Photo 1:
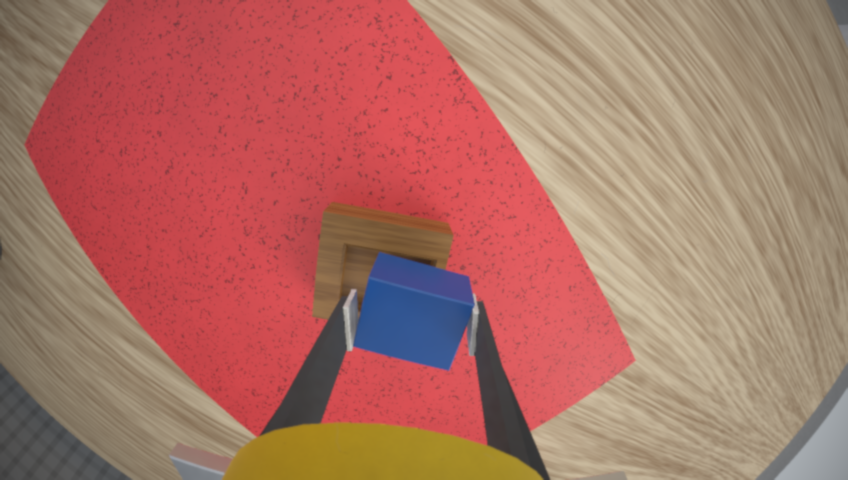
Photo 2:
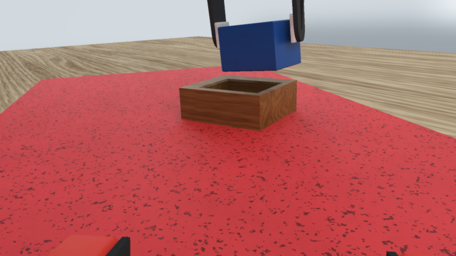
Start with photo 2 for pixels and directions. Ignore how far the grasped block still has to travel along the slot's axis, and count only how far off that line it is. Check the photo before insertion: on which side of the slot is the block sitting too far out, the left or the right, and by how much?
The right, 15.9 mm
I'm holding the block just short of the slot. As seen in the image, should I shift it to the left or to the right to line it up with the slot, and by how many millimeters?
To the left, 15.9 mm
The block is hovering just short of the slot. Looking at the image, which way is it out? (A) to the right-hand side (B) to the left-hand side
A
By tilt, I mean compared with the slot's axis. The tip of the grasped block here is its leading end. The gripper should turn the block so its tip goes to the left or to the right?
So the tip goes to the left.
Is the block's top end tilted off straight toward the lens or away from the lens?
Away from the lens, 2 degrees.
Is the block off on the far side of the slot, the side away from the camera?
No
